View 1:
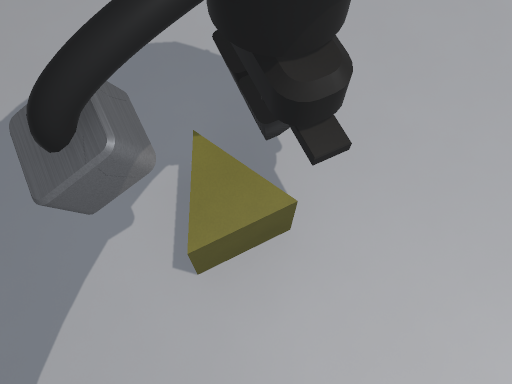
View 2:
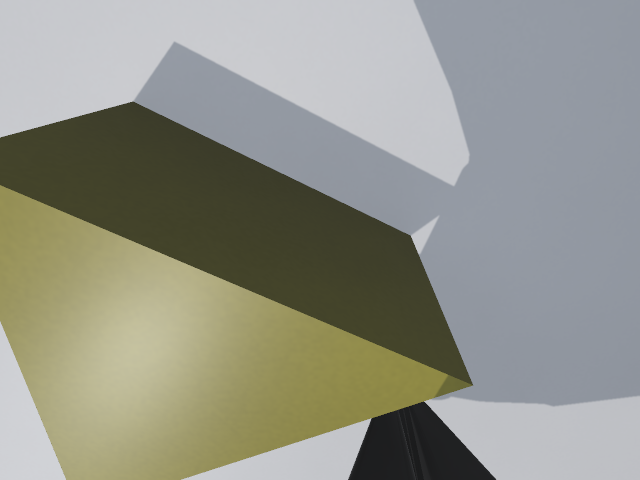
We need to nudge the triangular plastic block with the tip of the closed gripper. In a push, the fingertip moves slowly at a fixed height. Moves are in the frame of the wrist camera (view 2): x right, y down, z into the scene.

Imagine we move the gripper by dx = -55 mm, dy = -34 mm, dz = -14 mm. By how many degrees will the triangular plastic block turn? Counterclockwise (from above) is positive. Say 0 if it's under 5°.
-30
